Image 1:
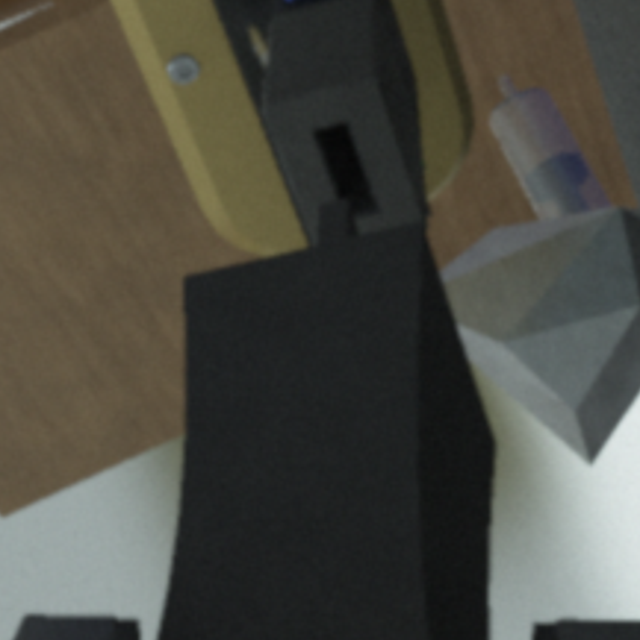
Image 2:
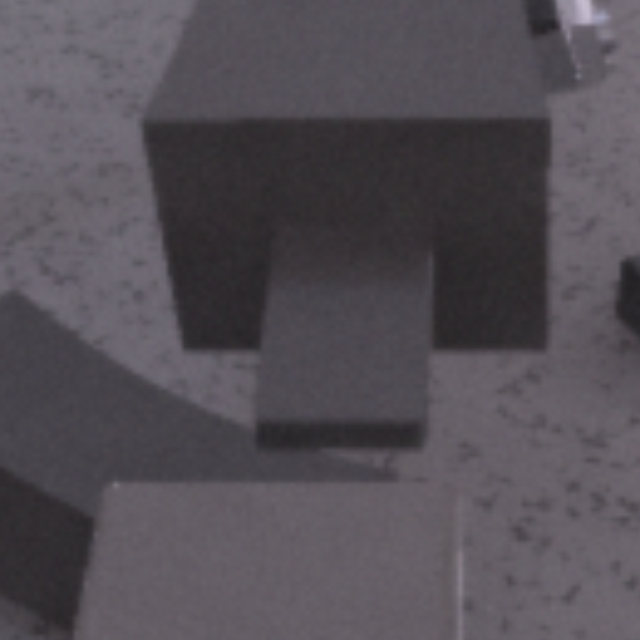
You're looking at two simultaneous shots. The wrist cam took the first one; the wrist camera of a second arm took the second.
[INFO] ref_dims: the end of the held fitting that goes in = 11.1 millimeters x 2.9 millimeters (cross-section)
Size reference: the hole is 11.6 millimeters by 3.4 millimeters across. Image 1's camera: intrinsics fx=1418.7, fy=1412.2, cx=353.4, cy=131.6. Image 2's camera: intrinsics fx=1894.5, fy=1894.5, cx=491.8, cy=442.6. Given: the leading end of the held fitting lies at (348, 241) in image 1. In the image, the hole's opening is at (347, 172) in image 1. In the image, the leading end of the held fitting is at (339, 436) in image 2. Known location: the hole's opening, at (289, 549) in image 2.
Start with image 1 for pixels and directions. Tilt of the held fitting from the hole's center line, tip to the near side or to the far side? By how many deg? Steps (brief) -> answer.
If it were straight, the held fitting would be seen about 37° from end-on
It's seen about 37° from end-on
Its tail end leans 37 - 37 = 0°
Answer: 0°

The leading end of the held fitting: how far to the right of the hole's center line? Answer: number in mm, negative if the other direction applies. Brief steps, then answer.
Tip at (348, 241), hole at (347, 172)
Gap along the axis ≈ 9.0 mm
Pushed straight in, it lands at (348, 191)
Its miss has a component of 1.4 px right
Scale that way ≈ 9.29 px/mm
Offset = 1.4 / 9.29 = 0.2 mm
Answer: 0.2

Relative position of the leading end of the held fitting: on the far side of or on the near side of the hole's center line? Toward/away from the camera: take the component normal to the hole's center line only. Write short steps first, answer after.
Image 1: tip at (348, 241), hole at (347, 172)
Image 2: tip at (339, 436), hole at (289, 549)
Let g be the gap along the axis, d the offset away from image 1's camera, and s the offset to the right in image 1
s ≈ 0.1 mm
In image 1 it looks 7.1 mm out along the axis: 0.56 g + 0.83 d = 7.1
In image 2 it looks 2.4 mm across the axis (right is positive): 0.9 d + 0.44 s = 2.4
Solving: g = 8.8 mm, d = 2.6 mm
Answer: far side
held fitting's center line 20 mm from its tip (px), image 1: (345, 372)
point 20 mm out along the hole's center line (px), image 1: (346, 288)
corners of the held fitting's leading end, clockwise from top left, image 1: (320, 204), (346, 198), (375, 277), (350, 283)
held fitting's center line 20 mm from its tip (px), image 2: (356, 231)
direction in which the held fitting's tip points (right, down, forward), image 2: [-0.01, 0.74, -0.68]
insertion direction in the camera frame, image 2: [-0.01, 0.73, -0.68]
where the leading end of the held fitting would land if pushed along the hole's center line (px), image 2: (329, 542)

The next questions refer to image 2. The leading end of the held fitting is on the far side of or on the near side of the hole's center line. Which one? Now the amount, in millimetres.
1.0 mm to the near side

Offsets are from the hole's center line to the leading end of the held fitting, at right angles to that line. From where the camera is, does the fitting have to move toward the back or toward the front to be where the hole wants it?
back
